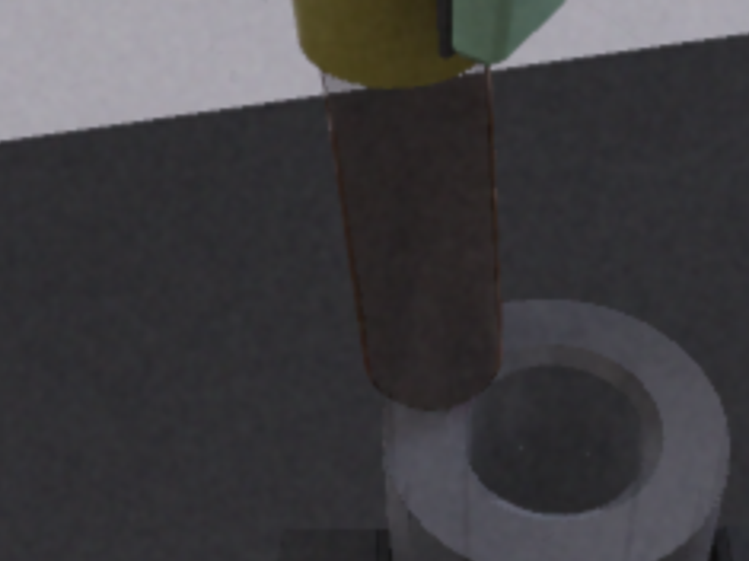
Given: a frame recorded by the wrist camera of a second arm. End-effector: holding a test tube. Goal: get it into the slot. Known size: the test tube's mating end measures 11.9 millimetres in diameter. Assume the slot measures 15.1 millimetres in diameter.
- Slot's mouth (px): x=555, y=426
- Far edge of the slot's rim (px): x=553, y=355
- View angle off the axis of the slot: 37°
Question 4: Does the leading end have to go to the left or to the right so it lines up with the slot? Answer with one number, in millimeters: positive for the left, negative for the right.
-10
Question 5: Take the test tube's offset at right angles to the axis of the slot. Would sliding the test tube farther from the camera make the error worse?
Yes
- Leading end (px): x=434, y=360
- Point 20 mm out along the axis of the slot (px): x=567, y=256
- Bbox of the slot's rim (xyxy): [463, 355, 647, 506]
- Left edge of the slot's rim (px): x=463, y=424
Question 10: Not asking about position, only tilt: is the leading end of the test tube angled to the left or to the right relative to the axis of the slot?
Right
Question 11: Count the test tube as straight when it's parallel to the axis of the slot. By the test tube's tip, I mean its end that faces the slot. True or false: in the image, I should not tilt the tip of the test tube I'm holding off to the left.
False
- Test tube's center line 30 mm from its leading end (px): x=407, y=84
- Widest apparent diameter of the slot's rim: 185 px
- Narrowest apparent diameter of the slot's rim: 149 px
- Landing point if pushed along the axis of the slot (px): x=434, y=363
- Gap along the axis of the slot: 0 mm
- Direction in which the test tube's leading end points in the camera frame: [0.05, 0.75, 0.66]
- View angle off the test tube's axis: 40°
